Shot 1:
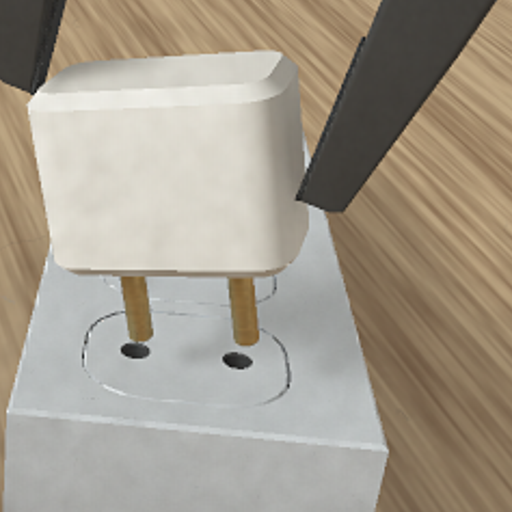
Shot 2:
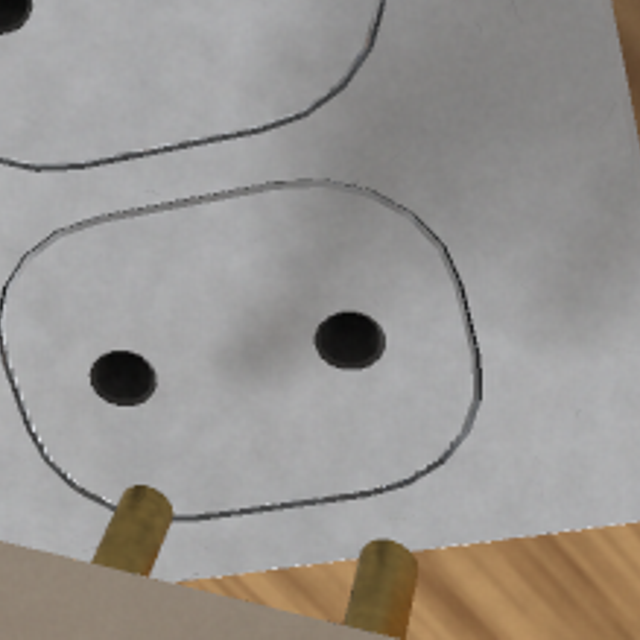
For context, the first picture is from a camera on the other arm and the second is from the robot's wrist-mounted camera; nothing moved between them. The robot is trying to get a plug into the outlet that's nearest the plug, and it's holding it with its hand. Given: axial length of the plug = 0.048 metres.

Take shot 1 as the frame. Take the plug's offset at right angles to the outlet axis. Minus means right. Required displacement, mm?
0.9 mm
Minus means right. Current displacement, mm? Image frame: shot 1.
-0.9 mm
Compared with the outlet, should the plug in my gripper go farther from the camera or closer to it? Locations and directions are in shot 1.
It should go farther from the camera.
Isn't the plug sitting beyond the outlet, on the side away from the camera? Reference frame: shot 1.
No
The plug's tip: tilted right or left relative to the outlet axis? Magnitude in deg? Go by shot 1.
Right, 13°
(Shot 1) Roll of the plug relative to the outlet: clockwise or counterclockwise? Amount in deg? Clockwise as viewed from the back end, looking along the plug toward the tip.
Clockwise, 15°
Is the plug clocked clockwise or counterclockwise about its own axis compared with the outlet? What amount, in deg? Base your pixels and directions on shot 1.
Clockwise, 15°
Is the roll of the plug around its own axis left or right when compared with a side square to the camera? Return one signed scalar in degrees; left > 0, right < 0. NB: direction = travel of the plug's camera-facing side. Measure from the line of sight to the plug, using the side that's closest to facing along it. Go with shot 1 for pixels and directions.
18
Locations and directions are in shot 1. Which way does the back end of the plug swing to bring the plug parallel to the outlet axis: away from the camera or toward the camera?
Toward
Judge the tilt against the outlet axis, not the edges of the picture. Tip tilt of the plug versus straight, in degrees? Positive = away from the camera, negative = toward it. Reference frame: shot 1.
-2°
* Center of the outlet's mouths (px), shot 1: (186, 355)
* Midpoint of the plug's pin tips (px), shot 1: (193, 339)
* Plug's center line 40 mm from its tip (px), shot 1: (166, 120)
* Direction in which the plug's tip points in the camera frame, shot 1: [0.14, 0.91, 0.39]
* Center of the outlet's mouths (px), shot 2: (234, 360)
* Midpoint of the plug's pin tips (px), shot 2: (266, 530)
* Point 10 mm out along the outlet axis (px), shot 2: (231, 440)
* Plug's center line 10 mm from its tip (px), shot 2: (234, 625)
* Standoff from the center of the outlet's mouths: 9.3 mm
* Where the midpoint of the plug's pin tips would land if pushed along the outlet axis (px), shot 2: (266, 451)
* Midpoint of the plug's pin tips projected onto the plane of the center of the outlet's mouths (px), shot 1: (187, 384)
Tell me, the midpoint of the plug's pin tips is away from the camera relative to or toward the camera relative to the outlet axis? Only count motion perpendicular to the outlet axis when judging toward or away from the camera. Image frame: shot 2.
Away
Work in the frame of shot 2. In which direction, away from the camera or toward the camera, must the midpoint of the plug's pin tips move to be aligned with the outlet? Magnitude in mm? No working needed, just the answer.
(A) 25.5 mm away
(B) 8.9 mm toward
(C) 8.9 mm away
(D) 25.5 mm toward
B
